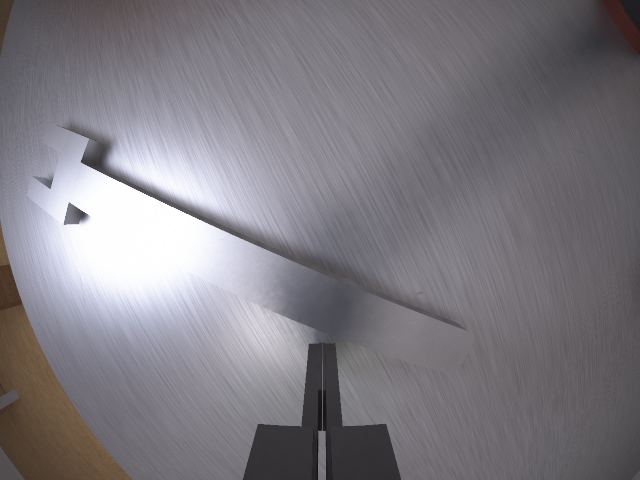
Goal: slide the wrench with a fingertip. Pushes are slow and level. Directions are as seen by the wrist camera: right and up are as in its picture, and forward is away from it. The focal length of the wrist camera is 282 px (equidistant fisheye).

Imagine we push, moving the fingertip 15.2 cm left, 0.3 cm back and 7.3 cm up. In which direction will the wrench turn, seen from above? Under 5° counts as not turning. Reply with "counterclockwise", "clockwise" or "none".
none

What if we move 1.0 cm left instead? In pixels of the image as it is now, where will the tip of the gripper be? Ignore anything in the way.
(299, 361)

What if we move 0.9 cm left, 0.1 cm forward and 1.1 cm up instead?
(301, 337)
